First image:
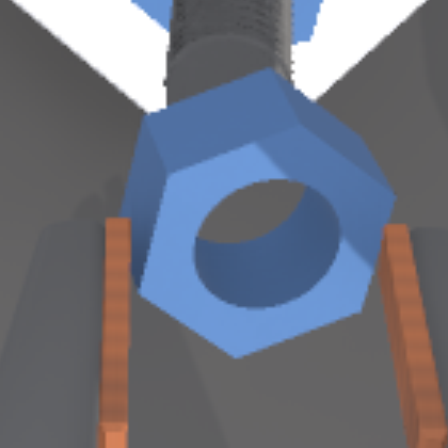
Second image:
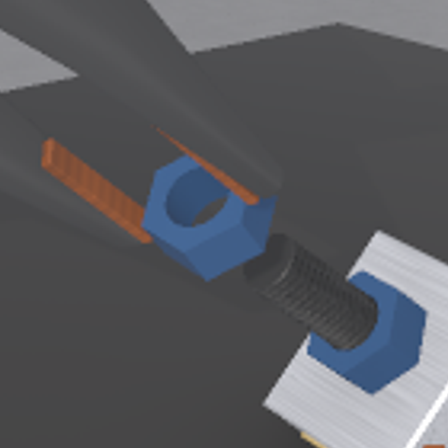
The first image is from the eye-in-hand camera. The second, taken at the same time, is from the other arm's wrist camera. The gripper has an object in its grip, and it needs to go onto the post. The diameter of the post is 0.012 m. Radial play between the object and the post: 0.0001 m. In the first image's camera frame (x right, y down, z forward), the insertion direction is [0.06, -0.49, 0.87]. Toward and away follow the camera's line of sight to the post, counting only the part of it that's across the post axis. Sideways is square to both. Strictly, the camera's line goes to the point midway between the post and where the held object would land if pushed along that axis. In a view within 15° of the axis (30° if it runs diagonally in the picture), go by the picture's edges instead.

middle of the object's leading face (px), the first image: (237, 182)
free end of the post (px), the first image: (228, 93)
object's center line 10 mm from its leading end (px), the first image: (266, 243)
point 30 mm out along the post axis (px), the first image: (220, 271)
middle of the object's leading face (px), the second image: (221, 226)
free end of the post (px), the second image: (267, 260)
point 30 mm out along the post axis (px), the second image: (160, 184)
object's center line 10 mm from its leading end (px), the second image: (197, 196)
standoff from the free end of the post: 14.6 mm
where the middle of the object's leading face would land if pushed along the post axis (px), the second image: (272, 262)
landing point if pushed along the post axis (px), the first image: (240, 101)
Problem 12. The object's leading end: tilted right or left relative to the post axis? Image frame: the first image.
left
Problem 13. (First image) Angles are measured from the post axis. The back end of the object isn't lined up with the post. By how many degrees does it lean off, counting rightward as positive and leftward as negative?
+14.4°
